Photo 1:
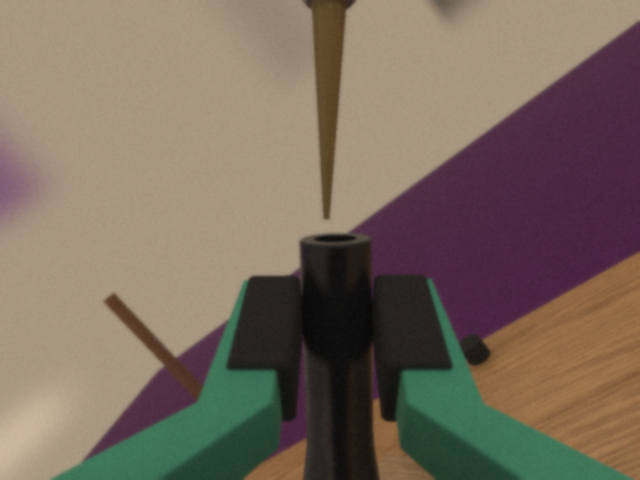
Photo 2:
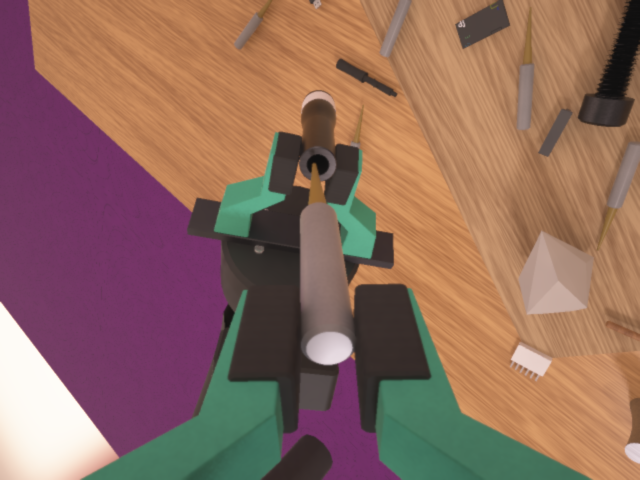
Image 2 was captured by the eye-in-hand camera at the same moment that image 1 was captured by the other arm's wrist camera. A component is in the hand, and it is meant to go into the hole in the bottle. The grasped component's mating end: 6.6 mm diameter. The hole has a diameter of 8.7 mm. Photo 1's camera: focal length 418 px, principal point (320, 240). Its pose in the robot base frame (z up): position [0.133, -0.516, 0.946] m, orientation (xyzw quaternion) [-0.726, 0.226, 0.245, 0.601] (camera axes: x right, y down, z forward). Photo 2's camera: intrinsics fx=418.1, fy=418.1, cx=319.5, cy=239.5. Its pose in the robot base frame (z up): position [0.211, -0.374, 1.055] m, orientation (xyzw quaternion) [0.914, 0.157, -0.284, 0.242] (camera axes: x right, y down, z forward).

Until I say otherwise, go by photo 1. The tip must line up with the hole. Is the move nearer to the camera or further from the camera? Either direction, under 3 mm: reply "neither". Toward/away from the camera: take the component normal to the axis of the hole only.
neither
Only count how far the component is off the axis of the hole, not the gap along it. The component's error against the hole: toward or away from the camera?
Away
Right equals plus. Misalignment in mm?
-1.6 mm
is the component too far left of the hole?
yes
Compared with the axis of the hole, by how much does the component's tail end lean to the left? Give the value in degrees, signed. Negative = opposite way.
-2
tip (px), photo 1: (326, 219)
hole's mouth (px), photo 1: (335, 238)
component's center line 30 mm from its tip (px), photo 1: (328, 59)
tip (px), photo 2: (314, 165)
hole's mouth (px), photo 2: (317, 165)
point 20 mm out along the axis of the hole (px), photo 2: (317, 188)
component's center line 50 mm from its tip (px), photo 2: (320, 235)
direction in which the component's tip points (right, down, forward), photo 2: [-0.04, -0.53, 0.85]
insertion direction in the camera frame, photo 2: [0.00, -0.54, 0.84]
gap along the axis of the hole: 3.7 mm
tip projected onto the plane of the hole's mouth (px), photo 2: (314, 161)
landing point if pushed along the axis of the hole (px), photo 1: (326, 237)
